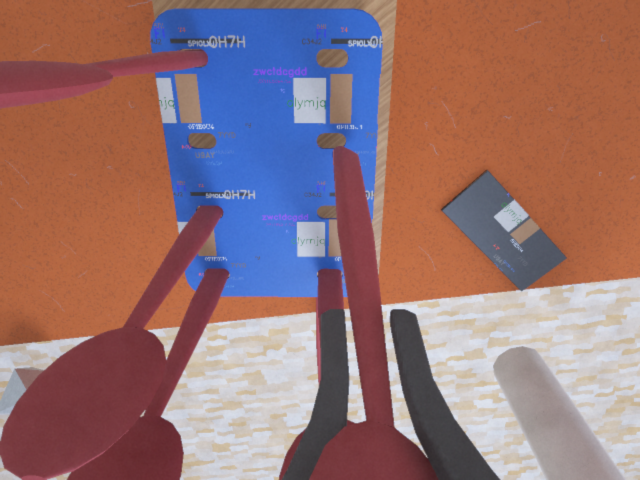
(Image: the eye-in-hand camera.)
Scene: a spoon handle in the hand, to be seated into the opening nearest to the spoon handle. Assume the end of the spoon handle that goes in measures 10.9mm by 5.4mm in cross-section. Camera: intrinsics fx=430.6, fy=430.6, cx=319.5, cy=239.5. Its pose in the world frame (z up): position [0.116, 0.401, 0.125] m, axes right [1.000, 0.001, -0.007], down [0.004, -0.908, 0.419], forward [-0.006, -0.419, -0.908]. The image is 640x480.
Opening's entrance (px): (331, 141)
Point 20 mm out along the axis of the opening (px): (332, 153)
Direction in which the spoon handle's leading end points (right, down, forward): [0.00, -0.55, 0.83]
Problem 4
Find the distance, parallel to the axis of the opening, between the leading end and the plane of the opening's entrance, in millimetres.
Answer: Can't tell exactly when looking along the axis: about 1 to 20 mm. A look from the side would help.
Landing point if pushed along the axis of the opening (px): (344, 148)
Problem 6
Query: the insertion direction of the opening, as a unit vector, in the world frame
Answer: [0.00, 0.00, -1.00]
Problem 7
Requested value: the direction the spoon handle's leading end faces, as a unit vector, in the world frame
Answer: [-0.01, 0.15, -0.99]
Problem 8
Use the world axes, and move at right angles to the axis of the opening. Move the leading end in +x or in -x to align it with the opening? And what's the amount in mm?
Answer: 5 mm -x
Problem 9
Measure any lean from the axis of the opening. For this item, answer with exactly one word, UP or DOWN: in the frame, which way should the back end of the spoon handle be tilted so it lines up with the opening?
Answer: UP
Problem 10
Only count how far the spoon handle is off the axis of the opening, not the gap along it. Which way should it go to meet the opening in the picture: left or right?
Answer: Left
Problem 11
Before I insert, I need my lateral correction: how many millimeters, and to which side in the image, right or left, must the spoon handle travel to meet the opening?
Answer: 5 mm, left
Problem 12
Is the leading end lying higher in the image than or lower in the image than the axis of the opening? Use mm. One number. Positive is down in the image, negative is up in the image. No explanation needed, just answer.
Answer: 3
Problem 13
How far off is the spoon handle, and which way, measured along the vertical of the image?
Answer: 3 mm toward the bottom
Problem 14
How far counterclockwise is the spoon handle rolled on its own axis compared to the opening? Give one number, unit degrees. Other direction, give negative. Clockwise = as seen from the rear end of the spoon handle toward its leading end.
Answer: -26
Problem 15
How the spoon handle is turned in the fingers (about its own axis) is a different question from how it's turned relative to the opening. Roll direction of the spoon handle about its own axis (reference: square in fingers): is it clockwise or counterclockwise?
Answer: Clockwise
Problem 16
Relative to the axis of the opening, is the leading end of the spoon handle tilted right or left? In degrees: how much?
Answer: 0°
